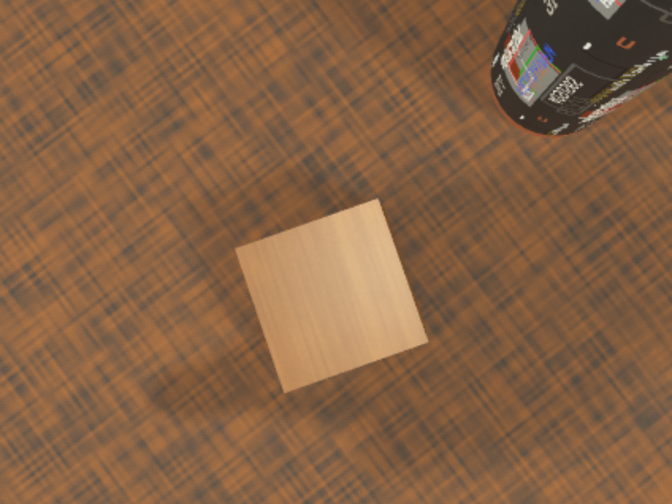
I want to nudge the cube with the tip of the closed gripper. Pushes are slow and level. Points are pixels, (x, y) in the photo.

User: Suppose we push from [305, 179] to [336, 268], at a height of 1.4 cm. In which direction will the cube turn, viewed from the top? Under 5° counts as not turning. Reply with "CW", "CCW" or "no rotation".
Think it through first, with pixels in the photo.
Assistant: In the photo, it goes mostly down.
The center of mass is at [340, 288]. Projected to the push's height, it's at [344, 286].
The push's line passes through the center of mass.
Pushing down, through the center of mass, slides it with almost no turn.
Answer: no rotation
